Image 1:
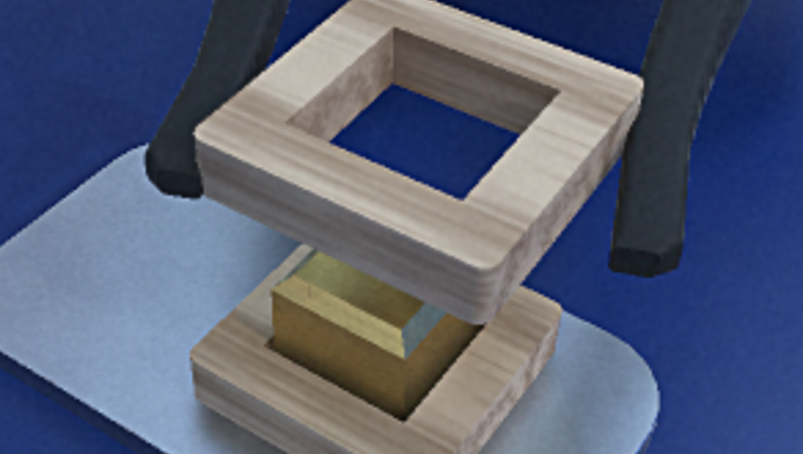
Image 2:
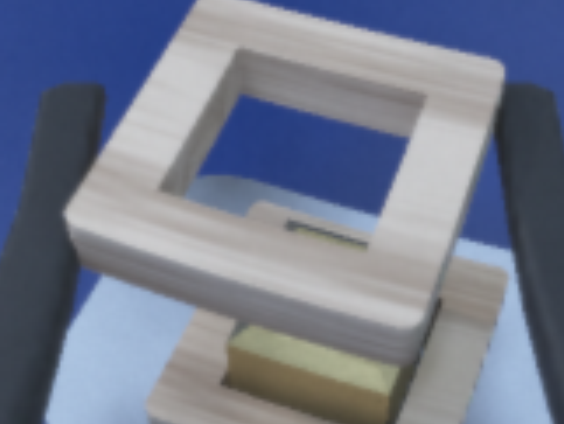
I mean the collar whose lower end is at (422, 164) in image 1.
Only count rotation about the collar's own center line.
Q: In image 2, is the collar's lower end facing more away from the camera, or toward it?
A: away
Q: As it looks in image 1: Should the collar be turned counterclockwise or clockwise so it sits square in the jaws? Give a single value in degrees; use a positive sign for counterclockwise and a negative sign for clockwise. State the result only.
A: 20
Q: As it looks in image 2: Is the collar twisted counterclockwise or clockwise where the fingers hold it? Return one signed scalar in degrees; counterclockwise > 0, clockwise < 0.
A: -20
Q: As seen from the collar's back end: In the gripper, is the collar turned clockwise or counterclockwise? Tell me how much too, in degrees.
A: clockwise, 20°
